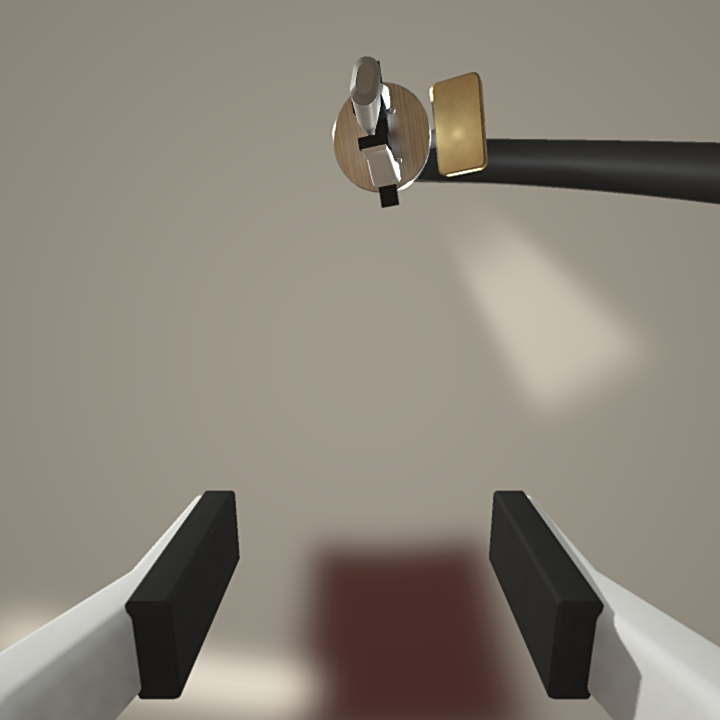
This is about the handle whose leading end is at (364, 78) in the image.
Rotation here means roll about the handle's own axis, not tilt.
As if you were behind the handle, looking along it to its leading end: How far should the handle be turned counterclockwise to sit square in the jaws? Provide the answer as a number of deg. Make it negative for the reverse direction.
-22
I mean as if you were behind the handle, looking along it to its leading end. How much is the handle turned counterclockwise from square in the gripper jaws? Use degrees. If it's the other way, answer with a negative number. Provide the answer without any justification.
22
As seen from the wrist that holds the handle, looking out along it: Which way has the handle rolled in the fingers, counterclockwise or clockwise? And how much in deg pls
Counterclockwise, 22°
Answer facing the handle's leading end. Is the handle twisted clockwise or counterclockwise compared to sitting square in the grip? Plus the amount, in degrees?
Clockwise, 22°
